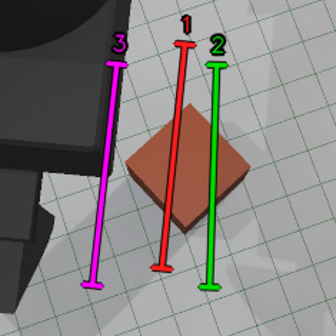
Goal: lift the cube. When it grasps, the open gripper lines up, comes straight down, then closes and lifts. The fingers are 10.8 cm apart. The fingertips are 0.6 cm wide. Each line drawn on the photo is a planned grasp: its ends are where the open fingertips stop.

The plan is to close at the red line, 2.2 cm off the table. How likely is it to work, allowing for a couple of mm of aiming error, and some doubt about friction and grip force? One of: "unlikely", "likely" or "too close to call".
unlikely
